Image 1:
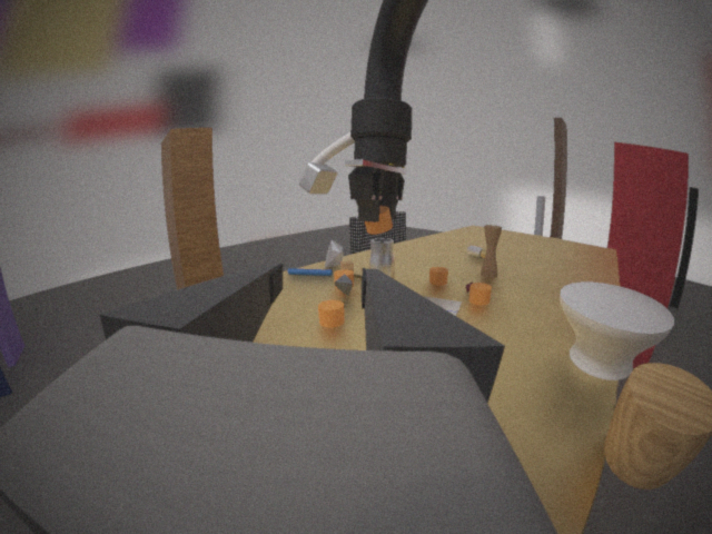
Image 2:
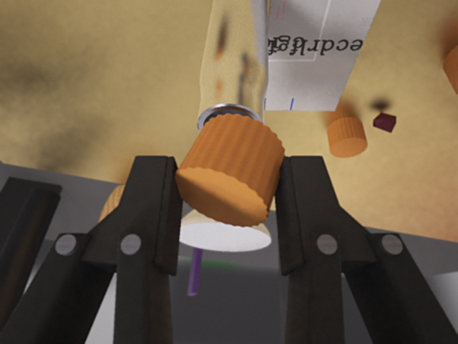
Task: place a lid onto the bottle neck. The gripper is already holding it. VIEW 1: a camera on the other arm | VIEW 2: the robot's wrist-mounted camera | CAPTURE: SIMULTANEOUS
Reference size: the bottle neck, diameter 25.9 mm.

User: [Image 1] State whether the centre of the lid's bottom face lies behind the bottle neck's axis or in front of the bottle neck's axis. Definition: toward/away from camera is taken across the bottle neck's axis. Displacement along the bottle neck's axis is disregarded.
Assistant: behind
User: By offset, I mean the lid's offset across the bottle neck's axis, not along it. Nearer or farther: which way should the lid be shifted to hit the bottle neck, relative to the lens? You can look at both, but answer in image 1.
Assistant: Nearer
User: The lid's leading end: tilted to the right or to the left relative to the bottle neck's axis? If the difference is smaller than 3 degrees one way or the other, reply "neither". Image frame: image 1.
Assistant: right
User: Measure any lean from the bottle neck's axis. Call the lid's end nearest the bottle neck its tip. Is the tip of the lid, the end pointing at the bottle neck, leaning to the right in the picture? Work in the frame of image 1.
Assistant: Yes
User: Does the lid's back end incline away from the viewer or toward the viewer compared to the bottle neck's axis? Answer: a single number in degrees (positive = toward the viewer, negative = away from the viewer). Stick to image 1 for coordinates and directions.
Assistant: 12
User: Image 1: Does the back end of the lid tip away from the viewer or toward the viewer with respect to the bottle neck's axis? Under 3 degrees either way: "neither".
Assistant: toward
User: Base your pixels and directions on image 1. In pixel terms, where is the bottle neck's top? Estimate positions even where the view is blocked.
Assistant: (382, 240)
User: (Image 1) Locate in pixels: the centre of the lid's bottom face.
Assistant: (379, 228)
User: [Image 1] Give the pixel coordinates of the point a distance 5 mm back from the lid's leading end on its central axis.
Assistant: (379, 224)
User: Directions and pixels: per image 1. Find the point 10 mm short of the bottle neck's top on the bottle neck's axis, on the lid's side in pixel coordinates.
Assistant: (382, 231)
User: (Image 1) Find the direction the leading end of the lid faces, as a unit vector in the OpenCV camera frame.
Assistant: [0.24, 0.85, 0.47]
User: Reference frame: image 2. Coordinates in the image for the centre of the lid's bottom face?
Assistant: (242, 148)
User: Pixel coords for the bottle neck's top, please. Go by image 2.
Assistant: (230, 128)
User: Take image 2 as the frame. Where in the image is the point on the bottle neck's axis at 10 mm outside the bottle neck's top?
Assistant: (228, 149)
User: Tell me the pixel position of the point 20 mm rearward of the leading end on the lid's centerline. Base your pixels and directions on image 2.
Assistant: (221, 195)
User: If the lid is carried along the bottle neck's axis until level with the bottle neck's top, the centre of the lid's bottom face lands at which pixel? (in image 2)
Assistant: (243, 120)
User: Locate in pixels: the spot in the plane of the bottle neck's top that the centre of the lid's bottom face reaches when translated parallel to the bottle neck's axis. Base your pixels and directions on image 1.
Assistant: (380, 239)
